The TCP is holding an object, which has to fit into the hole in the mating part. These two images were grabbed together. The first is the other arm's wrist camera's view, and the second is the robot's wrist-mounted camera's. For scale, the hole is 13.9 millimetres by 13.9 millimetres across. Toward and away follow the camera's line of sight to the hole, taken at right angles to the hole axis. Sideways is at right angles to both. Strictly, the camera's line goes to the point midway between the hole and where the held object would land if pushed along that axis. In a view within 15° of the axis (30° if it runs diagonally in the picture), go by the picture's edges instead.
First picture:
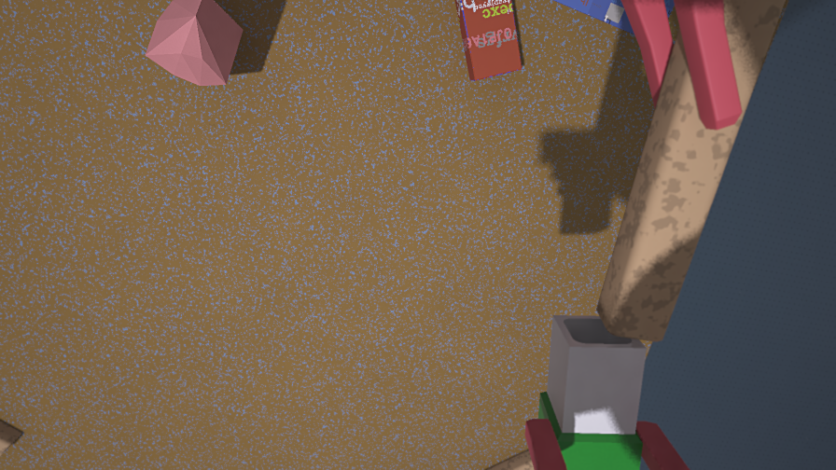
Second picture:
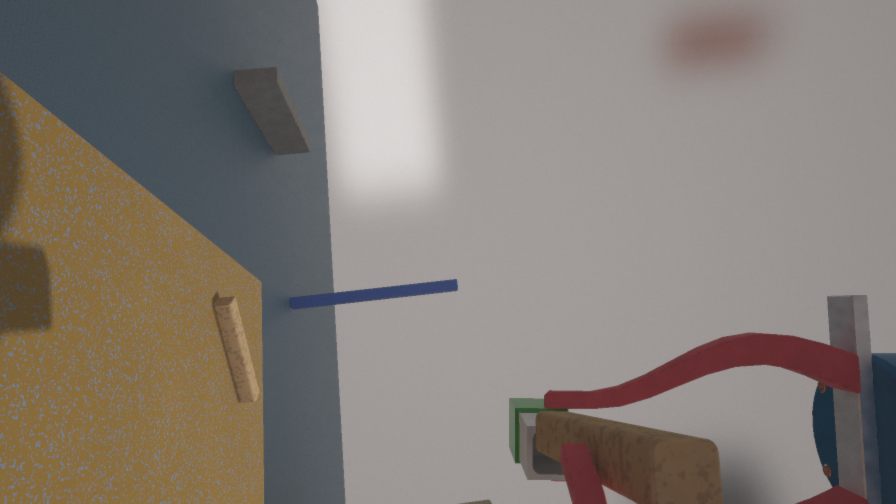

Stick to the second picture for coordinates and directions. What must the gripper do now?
Tilt the object's tail end 6.2° left and 7.3° toward the bottom of the picture, pivoting on its tip. Move the object 7.3 mm toward the bottom of the picture. Then slide it straight in.
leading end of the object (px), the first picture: (627, 325)
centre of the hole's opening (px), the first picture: (596, 330)
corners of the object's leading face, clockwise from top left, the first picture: (596, 309), (643, 316), (661, 342), (610, 335)
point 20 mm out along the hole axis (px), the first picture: (604, 253)
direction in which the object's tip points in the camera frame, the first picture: [-0.13, 0.92, 0.37]
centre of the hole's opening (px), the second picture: (553, 453)
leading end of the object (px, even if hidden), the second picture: (554, 431)
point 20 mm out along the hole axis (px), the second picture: (565, 471)
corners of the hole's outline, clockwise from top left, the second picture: (532, 431), (573, 432), (574, 474), (532, 474)
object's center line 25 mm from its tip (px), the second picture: (579, 440)
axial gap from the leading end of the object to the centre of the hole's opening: 1.7 mm
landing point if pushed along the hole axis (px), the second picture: (554, 430)
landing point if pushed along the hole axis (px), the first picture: (626, 331)
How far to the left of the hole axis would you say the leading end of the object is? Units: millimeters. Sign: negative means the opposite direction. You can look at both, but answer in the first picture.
-6.9
